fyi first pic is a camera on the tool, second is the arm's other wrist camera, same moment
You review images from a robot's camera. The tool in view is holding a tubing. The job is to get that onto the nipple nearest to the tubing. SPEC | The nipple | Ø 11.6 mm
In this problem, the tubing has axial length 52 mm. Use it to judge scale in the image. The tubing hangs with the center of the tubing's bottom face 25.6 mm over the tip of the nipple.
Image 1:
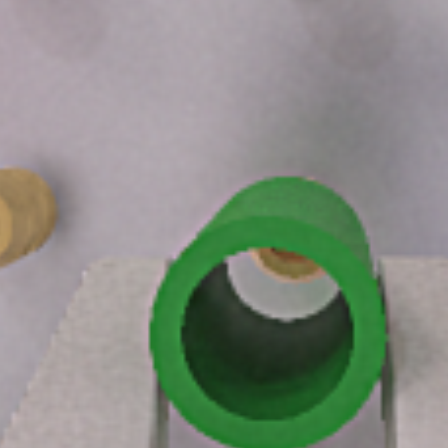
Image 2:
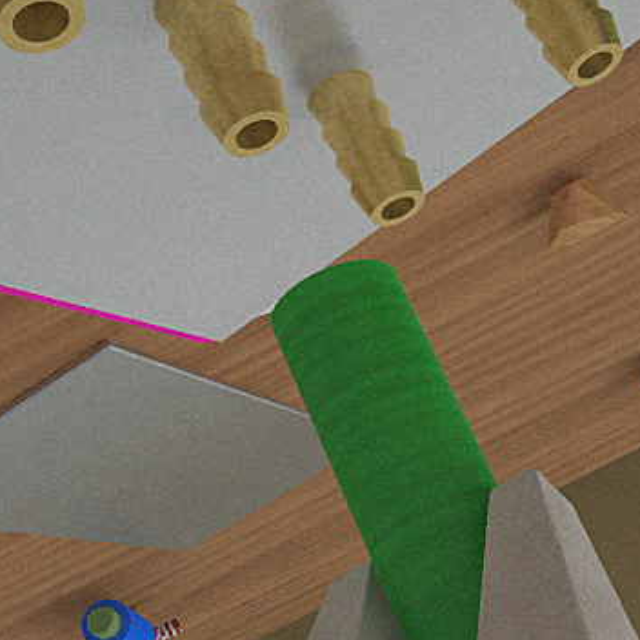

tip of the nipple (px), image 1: (294, 238)
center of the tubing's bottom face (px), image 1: (286, 259)
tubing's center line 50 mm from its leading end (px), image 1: (268, 331)
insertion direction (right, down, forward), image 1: [0.04, 0.02, 1.00]
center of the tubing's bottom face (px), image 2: (333, 297)
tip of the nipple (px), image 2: (256, 134)
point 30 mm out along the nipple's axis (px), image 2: (346, 327)
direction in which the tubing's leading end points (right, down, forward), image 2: [-0.41, -0.85, 0.34]
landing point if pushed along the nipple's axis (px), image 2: (257, 135)
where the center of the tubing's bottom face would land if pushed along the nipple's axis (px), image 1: (294, 237)
